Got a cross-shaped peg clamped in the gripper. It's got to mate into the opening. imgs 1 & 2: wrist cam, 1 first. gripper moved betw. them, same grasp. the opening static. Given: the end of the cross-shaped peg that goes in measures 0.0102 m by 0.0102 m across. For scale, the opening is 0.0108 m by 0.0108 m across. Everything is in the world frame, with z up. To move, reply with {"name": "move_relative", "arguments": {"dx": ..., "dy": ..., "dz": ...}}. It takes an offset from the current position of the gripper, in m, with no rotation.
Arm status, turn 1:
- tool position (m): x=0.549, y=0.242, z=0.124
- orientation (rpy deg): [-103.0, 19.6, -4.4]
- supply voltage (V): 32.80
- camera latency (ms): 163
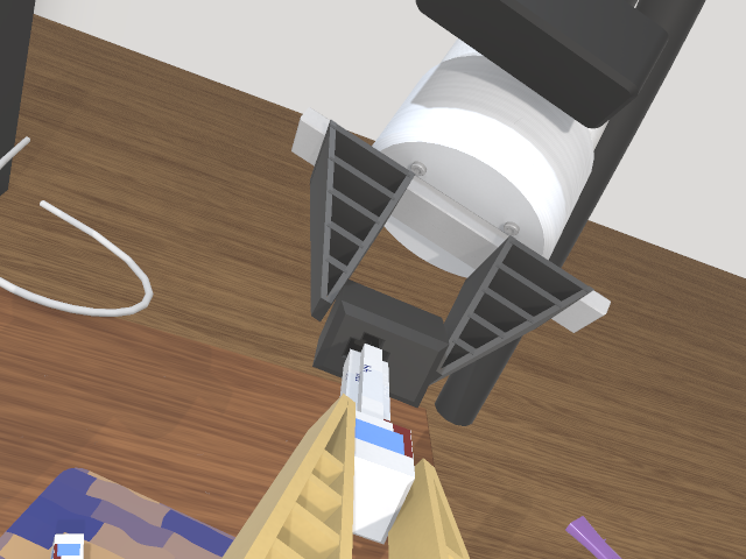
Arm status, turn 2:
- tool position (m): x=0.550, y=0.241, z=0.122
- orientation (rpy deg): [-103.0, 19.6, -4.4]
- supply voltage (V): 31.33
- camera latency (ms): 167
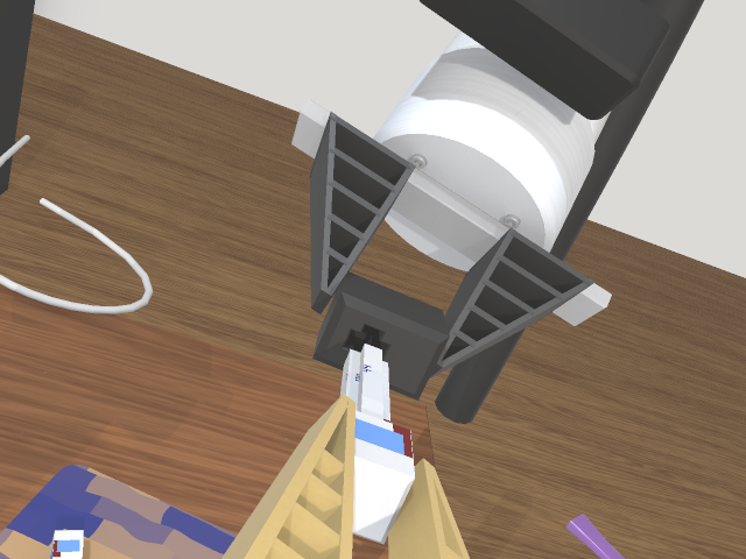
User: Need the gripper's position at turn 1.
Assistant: x=0.549, y=0.242, z=0.124
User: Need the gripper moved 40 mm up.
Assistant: {"name": "move_relative", "arguments": {"dx": 0.000, "dy": 0.000, "dz": 0.040}}
